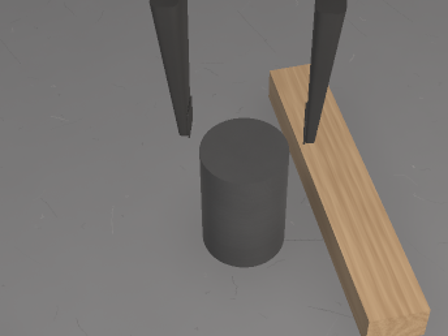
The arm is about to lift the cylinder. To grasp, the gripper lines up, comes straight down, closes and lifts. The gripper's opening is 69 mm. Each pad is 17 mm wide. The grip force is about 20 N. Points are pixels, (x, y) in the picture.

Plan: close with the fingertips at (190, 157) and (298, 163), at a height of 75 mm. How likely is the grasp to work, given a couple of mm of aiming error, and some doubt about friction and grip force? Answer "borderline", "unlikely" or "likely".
likely
